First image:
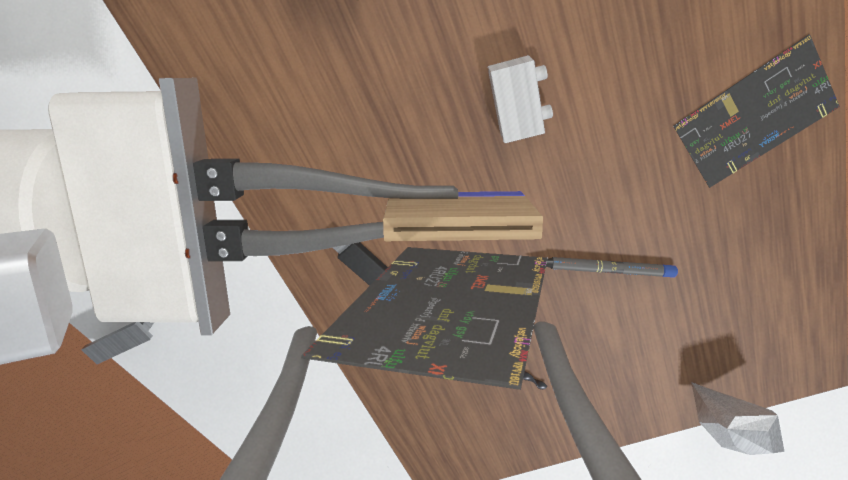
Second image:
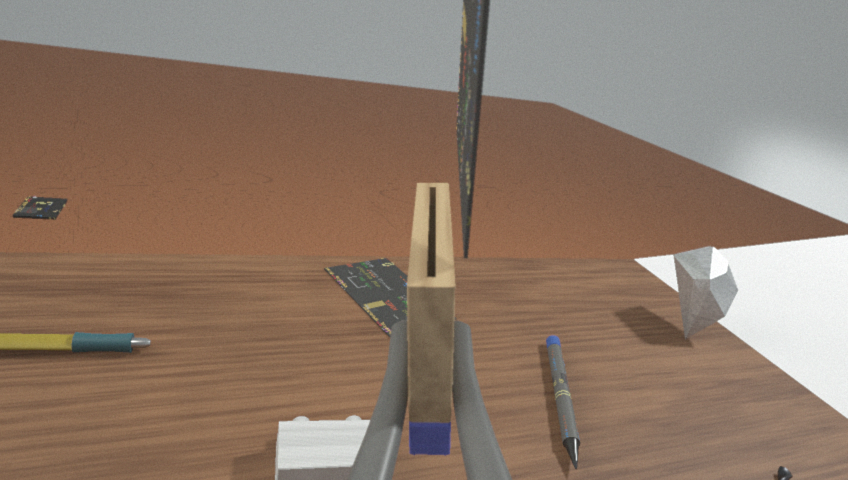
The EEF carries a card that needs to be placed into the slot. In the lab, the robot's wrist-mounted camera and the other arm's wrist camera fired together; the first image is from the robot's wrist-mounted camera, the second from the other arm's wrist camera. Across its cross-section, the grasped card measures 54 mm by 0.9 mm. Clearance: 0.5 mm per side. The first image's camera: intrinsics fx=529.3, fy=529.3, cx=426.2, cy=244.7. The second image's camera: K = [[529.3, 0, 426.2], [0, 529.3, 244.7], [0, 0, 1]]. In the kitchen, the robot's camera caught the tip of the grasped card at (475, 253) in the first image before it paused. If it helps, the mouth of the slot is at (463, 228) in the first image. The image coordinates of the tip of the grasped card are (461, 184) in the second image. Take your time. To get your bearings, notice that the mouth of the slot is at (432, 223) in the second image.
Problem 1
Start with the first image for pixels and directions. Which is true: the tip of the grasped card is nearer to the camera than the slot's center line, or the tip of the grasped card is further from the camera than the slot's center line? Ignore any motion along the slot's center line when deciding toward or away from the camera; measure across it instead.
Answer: further
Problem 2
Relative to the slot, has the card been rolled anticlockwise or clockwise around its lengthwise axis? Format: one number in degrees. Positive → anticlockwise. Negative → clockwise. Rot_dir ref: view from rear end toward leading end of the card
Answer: 0
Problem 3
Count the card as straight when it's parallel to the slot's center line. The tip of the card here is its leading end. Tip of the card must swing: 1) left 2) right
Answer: 1
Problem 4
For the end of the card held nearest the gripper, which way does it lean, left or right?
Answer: left
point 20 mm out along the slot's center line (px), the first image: (467, 244)
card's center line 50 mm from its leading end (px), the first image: (442, 307)
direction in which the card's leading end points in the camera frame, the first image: [0.28, -0.31, 0.91]
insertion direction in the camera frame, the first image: [-0.01, -0.31, 0.95]
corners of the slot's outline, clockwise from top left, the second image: (429, 187), (435, 187), (435, 276), (426, 275)
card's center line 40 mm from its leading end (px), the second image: (472, 19)
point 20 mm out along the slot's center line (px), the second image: (432, 145)
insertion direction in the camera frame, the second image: [0.00, 0.90, 0.43]
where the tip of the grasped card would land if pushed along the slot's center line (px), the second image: (460, 217)
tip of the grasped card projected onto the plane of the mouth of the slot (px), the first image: (472, 245)
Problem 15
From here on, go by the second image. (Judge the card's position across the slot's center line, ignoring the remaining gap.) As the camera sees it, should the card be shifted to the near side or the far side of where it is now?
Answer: the near side
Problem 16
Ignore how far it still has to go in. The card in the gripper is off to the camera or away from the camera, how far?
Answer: Away from the camera, 4.2 mm.
